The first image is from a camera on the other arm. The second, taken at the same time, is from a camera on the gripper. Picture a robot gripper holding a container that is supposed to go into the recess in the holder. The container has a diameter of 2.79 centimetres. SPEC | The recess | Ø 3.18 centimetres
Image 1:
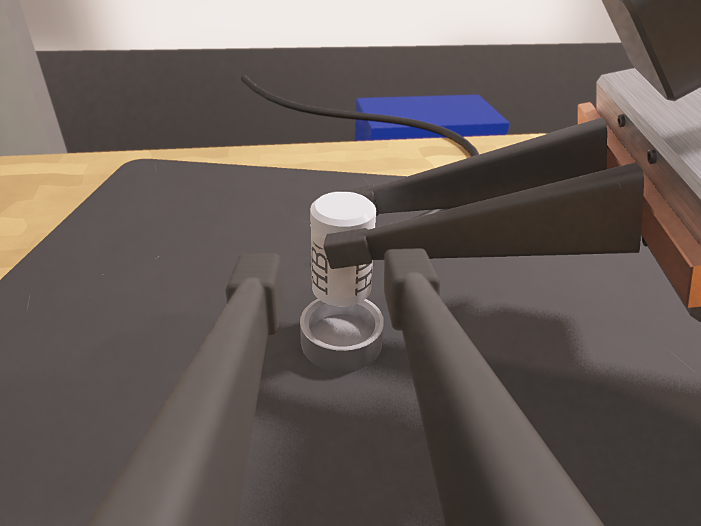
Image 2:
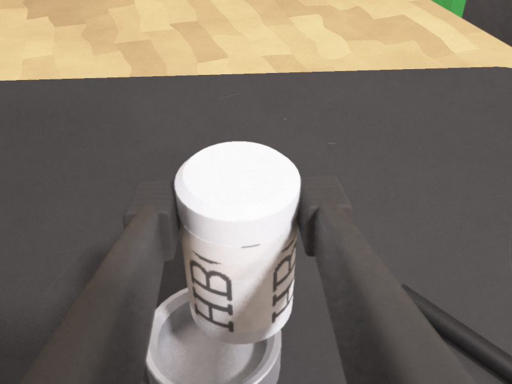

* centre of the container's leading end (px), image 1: [341, 290]
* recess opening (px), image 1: [342, 319]
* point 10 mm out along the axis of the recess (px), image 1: [342, 303]
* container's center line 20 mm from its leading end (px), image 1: [342, 256]
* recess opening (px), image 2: [212, 334]
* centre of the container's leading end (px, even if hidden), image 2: [241, 305]
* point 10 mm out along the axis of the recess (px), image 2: [210, 312]
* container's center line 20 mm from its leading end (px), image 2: [239, 255]
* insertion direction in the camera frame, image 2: [0.00, 0.77, 0.63]
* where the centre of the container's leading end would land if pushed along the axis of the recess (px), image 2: [242, 328]
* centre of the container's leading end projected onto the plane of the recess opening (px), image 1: [341, 307]

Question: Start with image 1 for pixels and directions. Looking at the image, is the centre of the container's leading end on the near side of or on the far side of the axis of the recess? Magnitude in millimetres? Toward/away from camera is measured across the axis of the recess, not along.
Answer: 8.8 mm to the far side

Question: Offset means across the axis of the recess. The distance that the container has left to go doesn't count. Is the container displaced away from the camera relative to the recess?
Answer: Yes

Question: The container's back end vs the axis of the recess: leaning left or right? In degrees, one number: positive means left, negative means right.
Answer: 0
